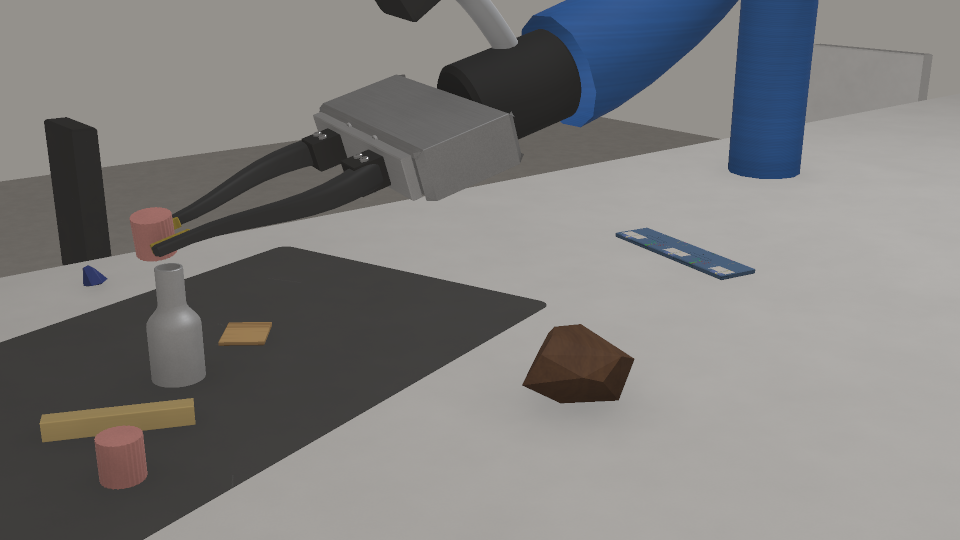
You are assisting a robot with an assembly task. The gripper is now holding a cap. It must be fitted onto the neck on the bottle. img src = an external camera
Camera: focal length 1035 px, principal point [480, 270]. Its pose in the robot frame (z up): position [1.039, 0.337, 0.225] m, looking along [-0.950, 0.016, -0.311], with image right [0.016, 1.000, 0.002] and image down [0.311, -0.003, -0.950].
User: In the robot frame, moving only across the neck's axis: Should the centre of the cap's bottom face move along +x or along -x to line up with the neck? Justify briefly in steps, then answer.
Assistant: Move right ≈ 4.8 mm, along [-0.29, 0.96, 0.00]
Move to the far side ≈ 14.0 mm, along [-0.96, -0.29, 0.00]
x: 4.8 × -0.29 + 14.0 × -0.96 = -14.8 mm
So: -x
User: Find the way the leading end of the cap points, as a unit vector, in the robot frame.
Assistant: [-0.17, 0.01, -0.98]
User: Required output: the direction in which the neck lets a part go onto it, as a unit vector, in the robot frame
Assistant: [0.00, 0.00, -1.00]
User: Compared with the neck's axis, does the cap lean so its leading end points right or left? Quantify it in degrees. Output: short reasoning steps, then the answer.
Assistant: Leading end at [156, 252]
20 mm back along its center line: [150, 215]
If it were straight, that would be at [153, 213]
The difference has a component of 2.7 px left
At about 2.15 px/mm, that's 2.7 / 2.15 = 1.3 mm
Its upper end leans asin(1.3 / 20) = 4° that way, so its leading end points right
So: Right, 4°
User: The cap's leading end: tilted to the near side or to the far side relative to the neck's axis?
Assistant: Far side
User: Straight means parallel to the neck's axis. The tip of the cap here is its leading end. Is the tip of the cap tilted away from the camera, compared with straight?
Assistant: Yes
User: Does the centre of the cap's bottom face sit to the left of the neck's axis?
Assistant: Yes
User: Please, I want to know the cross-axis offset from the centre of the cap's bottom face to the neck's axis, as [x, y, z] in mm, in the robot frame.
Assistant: [-14.8, 0.6, 0.0]
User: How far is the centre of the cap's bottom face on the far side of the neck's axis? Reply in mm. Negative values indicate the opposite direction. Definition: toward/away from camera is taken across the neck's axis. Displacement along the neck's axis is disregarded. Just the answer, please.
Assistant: -14.0
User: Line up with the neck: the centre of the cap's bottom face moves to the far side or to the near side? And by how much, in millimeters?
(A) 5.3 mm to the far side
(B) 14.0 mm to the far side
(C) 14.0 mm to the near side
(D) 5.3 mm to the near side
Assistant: B
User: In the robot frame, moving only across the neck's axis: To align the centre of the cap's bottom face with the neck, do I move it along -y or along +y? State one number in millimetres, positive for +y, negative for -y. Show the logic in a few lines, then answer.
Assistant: Move right ≈ 4.8 mm, along [-0.29, 0.96, 0.00]
Move to the far side ≈ 14.0 mm, along [-0.96, -0.29, 0.00]
y: 4.8 × 0.96 + 14.0 × -0.29 = 0.5 mm
So: 0.5
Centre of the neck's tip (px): [168, 267]
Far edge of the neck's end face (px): [168, 263]
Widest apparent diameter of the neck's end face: 29 px
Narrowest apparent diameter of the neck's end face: 8 px
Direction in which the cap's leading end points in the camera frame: [0.01, 0.88, 0.47]
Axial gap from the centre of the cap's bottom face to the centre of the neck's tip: 12.4 mm
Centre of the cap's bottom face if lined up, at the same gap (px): [166, 243]
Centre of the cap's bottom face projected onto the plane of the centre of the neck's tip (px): [159, 276]
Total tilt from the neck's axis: 10°
